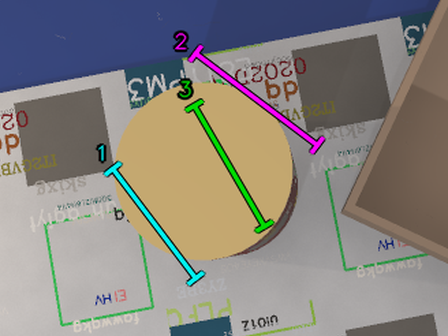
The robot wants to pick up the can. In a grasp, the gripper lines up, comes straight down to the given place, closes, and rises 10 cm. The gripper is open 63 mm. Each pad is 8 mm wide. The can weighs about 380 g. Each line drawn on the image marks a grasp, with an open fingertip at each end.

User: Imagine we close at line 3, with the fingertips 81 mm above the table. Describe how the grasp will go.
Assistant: A finger hits the can on the way in.
